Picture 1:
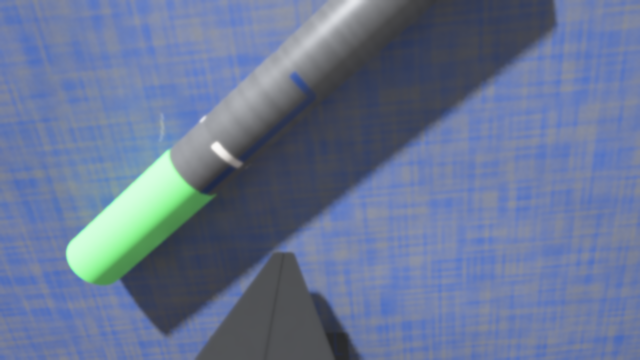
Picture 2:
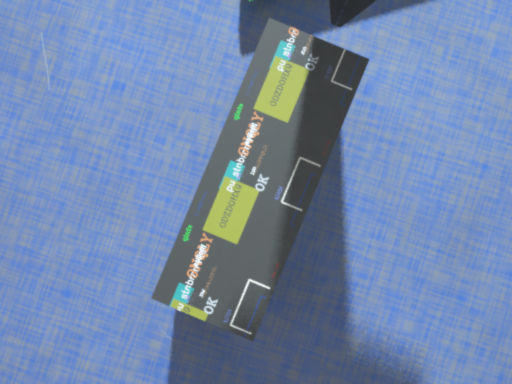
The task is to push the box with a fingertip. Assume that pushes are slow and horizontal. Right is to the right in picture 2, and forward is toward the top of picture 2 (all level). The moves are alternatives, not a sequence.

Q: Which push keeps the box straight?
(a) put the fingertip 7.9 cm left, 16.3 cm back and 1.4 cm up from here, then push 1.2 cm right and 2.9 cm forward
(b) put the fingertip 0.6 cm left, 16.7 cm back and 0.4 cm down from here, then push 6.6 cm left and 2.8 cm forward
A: (a)

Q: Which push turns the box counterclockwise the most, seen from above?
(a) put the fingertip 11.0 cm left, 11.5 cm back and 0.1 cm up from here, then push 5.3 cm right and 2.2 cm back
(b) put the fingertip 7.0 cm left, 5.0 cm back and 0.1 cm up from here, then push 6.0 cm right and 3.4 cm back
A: (a)

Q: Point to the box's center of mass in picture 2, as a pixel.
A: [260, 181]

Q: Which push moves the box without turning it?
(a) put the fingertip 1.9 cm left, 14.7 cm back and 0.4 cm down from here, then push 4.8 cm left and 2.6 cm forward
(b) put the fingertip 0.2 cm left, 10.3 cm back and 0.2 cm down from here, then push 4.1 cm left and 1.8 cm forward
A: (b)

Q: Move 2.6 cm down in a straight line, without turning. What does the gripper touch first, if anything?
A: The table

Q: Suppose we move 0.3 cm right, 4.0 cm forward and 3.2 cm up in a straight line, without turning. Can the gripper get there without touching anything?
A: Yes.

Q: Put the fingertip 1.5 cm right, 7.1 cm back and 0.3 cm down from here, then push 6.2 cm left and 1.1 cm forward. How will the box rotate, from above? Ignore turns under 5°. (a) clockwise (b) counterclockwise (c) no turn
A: b

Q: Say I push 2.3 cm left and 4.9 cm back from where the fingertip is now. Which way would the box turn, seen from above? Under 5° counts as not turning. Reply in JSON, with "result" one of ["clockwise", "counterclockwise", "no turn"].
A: {"result": "no turn"}

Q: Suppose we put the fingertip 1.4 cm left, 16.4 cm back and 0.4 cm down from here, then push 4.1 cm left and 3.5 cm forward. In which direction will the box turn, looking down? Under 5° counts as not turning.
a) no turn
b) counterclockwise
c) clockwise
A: c

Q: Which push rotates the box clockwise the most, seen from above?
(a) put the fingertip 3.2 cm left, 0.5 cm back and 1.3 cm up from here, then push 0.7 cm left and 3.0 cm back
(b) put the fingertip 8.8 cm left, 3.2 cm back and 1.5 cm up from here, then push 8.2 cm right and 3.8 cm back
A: (b)

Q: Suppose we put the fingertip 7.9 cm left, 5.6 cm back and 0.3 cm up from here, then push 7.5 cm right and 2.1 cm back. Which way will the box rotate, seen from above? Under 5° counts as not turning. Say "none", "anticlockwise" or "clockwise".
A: clockwise
